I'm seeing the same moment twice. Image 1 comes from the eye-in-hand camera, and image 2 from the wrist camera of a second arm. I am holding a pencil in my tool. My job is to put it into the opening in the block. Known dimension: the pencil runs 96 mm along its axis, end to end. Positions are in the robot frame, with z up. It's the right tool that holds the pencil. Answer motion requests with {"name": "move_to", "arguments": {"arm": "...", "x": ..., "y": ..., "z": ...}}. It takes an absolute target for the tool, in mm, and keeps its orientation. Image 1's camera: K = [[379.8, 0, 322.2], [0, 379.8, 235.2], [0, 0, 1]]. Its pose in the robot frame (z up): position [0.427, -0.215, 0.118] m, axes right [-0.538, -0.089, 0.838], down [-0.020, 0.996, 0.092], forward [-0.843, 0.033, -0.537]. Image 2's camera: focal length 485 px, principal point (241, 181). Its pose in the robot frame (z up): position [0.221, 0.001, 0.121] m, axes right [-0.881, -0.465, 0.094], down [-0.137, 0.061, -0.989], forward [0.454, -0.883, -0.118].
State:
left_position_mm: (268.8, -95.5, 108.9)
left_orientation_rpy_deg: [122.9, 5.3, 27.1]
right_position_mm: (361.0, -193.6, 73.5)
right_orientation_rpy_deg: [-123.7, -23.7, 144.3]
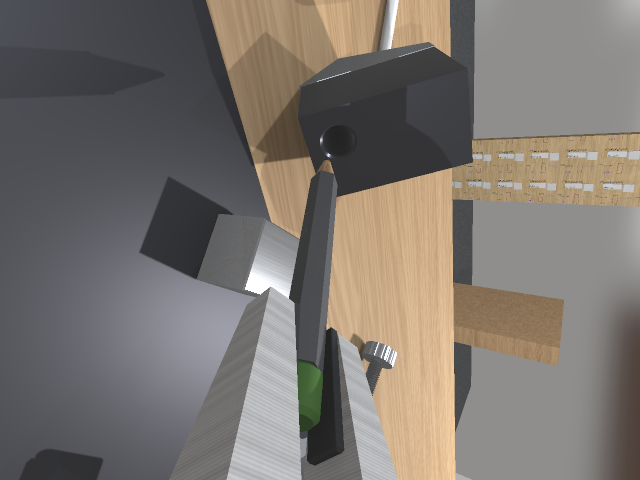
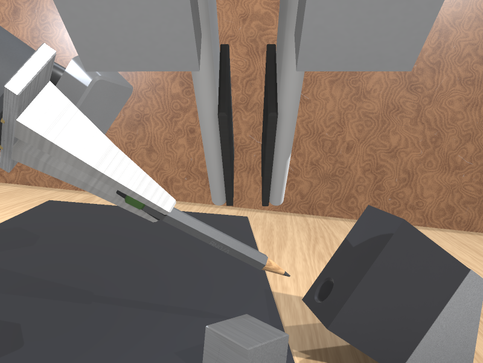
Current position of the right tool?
(361.0, -193.6, 73.5)

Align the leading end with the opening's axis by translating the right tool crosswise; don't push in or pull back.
{"name": "move_to", "arguments": {"arm": "right", "x": 357.3, "y": -192.7, "z": 77.3}}
